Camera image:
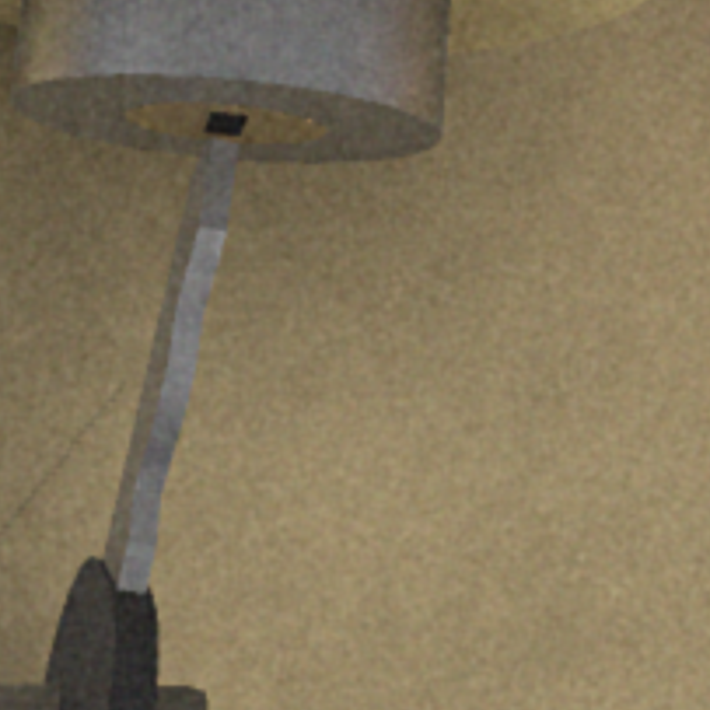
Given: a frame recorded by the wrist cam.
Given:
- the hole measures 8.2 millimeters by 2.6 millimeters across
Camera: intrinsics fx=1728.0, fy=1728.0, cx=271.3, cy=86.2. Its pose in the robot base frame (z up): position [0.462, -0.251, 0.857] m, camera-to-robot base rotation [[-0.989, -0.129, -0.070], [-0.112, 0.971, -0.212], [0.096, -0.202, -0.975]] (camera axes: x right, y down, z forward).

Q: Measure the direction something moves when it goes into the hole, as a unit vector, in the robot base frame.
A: [0.03, -1.00, 0.00]
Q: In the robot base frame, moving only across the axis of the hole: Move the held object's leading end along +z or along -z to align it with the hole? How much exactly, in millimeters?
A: 4.3 mm +z
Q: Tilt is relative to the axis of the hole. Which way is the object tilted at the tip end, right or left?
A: Right
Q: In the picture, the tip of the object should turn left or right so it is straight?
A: left
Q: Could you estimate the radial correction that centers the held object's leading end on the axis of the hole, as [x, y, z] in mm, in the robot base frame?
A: [0.2, 0.0, 4.3]
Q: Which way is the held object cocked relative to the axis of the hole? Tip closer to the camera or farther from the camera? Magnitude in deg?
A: 8° closer
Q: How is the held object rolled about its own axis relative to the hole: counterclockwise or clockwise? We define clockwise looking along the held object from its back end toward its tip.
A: Clockwise
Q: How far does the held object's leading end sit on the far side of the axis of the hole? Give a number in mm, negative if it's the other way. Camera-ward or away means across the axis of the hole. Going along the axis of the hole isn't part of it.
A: 4.3
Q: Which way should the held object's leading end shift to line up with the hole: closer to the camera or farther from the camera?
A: Closer
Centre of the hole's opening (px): (225, 123)
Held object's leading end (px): (224, 141)
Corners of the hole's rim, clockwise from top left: (210, 110), (249, 114), (240, 136), (203, 132)
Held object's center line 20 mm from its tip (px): (158, 425)
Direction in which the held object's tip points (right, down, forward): [0.22, -0.97, 0.07]
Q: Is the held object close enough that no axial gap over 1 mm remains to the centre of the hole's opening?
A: Yes
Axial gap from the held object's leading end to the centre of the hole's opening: 0.4 mm
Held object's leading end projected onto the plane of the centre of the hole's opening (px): (224, 135)
